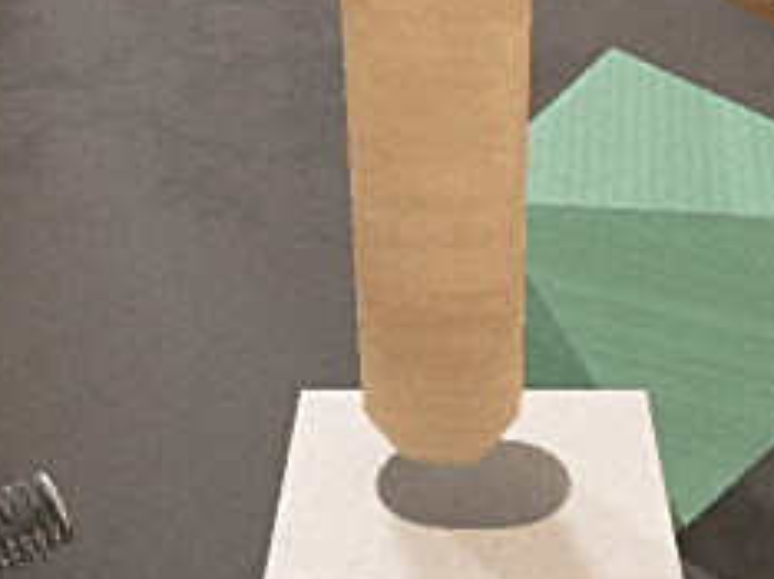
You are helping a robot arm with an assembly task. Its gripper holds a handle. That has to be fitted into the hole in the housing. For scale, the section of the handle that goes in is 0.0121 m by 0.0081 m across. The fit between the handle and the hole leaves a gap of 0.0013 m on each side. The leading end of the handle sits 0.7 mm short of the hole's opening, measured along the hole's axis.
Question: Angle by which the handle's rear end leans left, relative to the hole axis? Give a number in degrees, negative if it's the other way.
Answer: +0.1
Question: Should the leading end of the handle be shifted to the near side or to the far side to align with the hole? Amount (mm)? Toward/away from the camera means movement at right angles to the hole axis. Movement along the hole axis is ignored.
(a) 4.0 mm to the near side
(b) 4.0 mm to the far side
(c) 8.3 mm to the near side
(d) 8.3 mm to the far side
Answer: a
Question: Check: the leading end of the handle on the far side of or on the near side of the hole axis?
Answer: far side
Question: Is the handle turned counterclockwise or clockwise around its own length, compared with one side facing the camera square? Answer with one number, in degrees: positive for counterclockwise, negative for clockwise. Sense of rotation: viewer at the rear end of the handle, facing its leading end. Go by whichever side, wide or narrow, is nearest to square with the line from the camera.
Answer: -6.8
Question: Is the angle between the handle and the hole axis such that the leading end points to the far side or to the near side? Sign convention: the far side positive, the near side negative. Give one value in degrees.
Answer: +4.4
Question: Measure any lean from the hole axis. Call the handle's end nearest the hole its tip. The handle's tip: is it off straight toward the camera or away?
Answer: Away, by 4.4°.
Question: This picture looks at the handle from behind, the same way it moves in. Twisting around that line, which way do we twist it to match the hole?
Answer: Counterclockwise.
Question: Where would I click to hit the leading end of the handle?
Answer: x=442, y=443
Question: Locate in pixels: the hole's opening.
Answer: x=473, y=481
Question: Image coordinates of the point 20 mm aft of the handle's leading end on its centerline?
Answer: x=439, y=222
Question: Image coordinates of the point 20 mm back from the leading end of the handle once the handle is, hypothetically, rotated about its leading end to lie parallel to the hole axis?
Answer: x=439, y=212
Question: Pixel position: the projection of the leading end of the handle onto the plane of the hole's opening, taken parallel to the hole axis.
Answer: x=442, y=450
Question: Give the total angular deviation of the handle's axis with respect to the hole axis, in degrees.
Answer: 4.4
